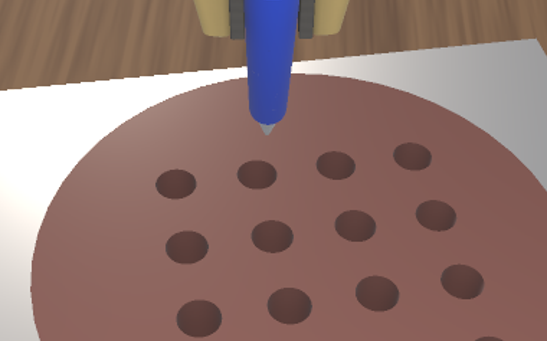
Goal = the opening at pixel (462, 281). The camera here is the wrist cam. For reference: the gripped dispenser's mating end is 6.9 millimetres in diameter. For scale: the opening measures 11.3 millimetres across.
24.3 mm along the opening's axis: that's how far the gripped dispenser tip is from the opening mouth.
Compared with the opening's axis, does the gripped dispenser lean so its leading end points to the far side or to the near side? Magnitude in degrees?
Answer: Far side, 33°
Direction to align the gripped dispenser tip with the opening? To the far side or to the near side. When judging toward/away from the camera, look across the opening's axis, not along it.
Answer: Near side
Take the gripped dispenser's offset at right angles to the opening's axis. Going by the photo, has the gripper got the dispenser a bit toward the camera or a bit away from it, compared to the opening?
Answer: A bit away from the camera, 17.4 mm.
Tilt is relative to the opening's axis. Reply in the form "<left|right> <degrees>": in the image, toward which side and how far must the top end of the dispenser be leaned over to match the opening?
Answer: left 5
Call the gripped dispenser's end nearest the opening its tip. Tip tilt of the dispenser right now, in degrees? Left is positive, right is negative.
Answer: +5°
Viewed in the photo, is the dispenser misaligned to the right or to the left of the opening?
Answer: Left
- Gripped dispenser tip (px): [267, 132]
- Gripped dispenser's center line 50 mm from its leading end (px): [269, 75]
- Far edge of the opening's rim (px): [463, 264]
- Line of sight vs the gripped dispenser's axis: 13°
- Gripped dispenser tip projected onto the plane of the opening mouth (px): [264, 196]
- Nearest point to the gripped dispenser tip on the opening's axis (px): [483, 220]
